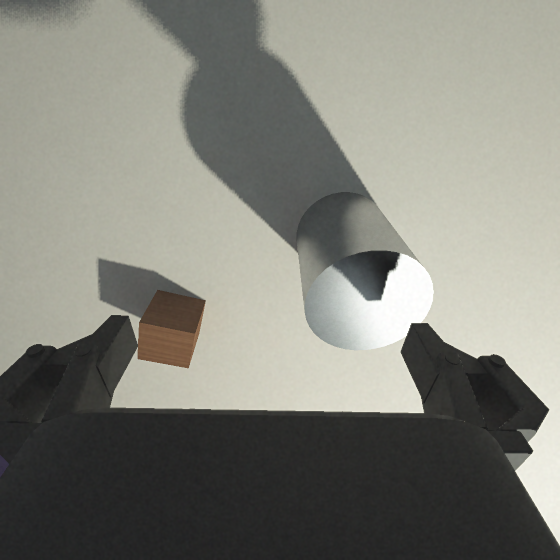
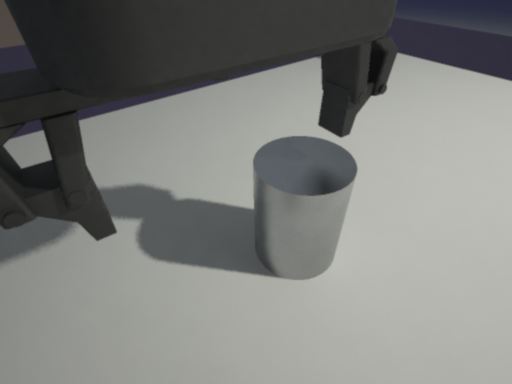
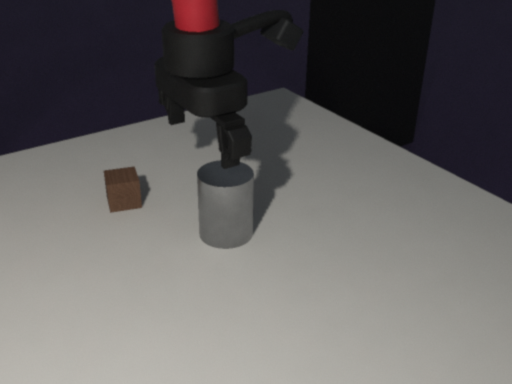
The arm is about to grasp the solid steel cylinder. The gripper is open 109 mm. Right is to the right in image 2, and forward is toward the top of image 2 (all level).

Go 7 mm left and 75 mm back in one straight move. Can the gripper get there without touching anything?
Yes
